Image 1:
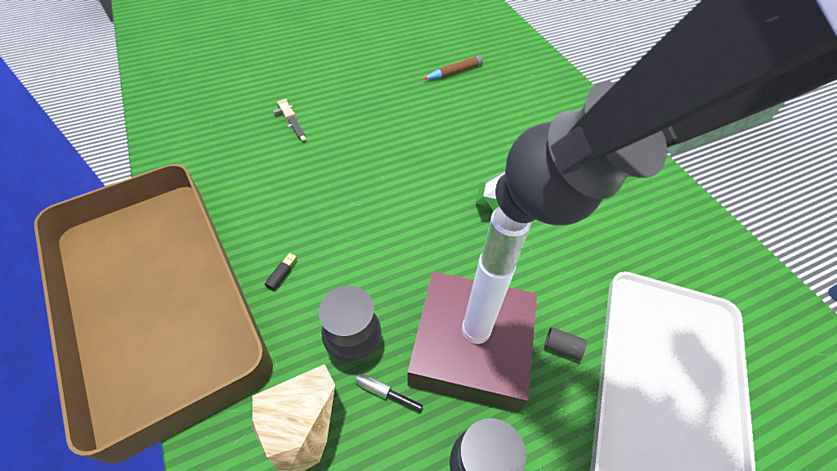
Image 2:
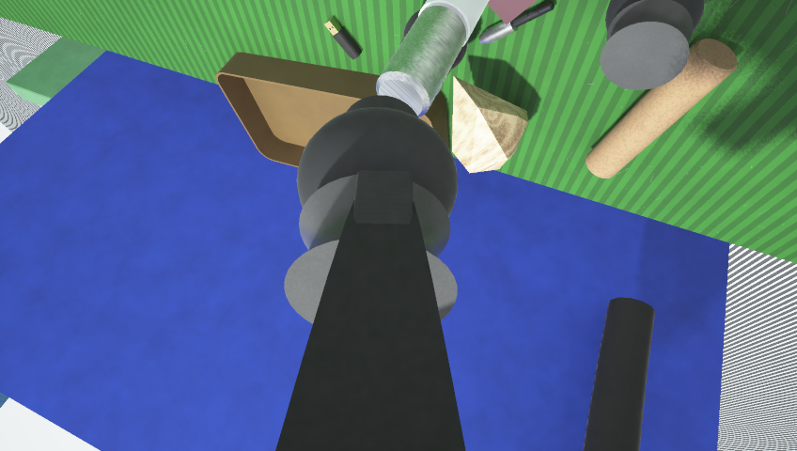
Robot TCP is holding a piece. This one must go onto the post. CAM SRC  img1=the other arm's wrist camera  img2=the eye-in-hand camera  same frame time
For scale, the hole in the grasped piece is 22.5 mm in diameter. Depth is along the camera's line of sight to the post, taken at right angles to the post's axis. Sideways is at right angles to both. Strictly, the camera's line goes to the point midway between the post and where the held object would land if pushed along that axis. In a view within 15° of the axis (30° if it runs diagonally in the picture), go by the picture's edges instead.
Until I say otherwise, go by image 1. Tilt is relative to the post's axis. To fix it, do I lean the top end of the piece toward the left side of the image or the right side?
Left side
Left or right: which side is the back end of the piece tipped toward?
Right
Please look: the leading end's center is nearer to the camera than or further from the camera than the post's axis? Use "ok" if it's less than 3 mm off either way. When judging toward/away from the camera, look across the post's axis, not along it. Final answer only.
ok
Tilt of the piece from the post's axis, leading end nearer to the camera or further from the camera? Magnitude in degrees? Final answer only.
Further, 7°
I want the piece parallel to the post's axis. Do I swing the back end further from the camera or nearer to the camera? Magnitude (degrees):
Further, 7°
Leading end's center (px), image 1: (518, 197)
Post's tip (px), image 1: (511, 217)
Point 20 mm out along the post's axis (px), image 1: (519, 194)
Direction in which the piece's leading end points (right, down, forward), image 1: [-0.40, 0.30, 0.86]
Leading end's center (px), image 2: (381, 131)
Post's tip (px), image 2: (400, 99)
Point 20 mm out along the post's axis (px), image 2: (378, 137)
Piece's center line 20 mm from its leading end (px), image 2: (379, 165)
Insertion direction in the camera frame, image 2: [0.40, -0.80, 0.45]
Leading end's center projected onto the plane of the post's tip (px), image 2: (400, 99)
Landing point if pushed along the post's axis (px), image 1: (511, 217)
